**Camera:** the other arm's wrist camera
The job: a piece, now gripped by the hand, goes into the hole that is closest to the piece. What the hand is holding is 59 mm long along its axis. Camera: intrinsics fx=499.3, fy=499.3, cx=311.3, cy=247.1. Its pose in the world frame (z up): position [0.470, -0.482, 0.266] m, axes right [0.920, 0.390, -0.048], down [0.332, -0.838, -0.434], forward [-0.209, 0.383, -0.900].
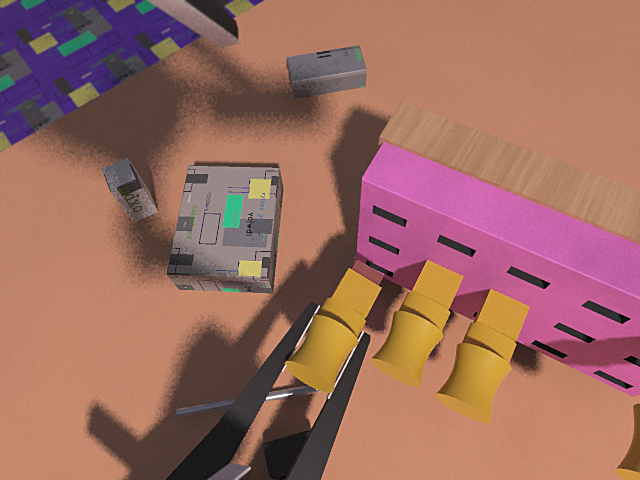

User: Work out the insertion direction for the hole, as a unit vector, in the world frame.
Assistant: [0.11, 0.99, 0.00]
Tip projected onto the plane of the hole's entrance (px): (379, 249)
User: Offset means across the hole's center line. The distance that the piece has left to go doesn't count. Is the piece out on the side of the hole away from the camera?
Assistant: Yes
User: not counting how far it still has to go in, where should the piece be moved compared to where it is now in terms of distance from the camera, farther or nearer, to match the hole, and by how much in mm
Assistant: nearer, 5.9 mm
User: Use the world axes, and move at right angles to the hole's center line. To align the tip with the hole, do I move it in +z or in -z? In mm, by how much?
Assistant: +z, 5.8 mm
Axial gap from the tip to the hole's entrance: 11.9 mm
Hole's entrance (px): (383, 245)
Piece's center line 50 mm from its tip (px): (318, 359)
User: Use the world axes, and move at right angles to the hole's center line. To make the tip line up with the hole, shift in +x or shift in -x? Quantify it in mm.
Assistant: +x, 1.5 mm
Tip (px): (368, 269)
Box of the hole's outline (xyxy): [368, 235, 399, 255]
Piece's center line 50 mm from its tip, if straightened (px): (317, 363)
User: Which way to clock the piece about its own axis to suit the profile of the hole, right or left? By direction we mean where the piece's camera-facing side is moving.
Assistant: Left
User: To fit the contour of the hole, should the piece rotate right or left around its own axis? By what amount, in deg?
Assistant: Left, 13°
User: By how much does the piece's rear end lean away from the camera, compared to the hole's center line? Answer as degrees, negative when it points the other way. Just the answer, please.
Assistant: -8
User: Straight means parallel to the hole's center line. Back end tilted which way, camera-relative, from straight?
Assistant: Toward the camera.
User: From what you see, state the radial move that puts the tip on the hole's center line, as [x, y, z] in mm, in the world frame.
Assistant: [1.5, -0.2, 5.8]
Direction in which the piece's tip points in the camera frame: [0.48, -0.73, 0.49]
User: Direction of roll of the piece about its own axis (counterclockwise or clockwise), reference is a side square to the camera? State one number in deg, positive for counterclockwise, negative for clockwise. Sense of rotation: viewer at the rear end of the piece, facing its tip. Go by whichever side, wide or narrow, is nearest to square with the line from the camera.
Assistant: -4
